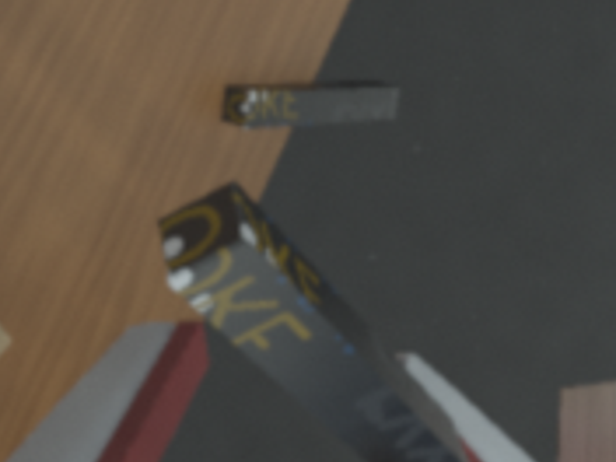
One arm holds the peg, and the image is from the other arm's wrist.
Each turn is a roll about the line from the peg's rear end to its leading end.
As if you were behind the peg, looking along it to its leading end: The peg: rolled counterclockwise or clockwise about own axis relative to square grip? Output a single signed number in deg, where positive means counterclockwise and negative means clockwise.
-22.8
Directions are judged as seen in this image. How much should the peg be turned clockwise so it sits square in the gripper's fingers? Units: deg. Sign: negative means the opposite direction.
22.8
